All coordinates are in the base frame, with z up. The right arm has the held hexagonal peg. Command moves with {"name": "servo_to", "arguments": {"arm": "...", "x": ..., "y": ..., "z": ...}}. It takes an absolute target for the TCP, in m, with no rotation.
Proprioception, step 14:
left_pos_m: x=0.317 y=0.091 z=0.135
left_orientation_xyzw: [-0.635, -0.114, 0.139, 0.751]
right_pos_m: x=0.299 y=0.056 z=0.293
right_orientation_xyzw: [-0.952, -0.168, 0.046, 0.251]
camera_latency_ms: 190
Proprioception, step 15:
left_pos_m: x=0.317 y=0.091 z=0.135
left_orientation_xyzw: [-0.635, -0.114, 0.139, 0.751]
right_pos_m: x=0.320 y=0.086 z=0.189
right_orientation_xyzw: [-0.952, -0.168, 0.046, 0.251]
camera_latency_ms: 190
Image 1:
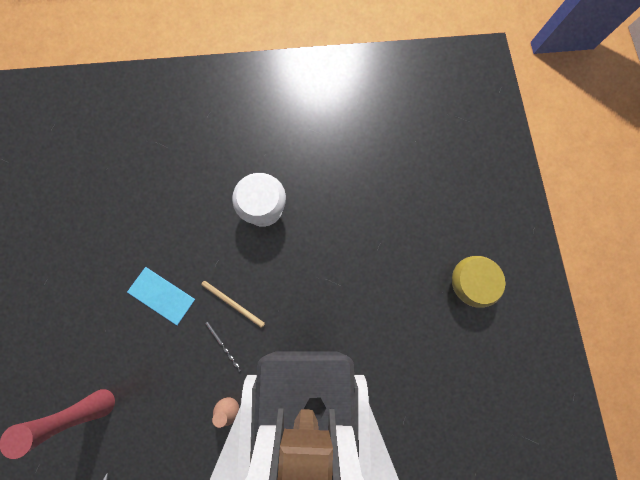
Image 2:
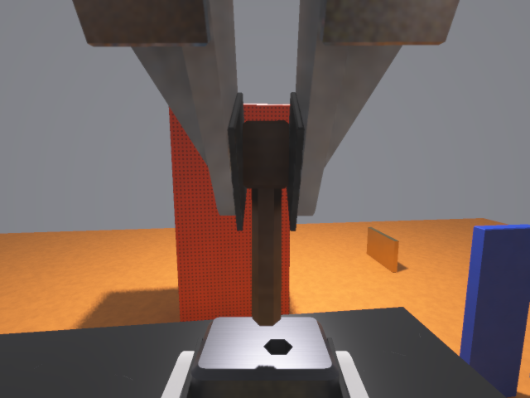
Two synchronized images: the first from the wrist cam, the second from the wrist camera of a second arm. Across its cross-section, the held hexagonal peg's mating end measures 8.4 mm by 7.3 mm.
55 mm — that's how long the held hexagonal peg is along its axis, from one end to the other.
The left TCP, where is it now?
x=0.317 y=0.091 z=0.135
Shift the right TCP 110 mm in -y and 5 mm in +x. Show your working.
Now at x=0.320 y=0.086 z=0.189
Move by x=0.005 y=-0.110 z=0.000
x: 0.320 + 0.005 = 0.325
y: 0.086 - 0.110 = -0.024
z: 0.189 + 0.000 = 0.189
=> {"name": "servo_to", "arguments": {"arm": "right", "x": 0.325, "y": -0.024, "z": 0.189}}
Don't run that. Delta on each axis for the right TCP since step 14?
x=0.021 y=0.030 z=-0.104
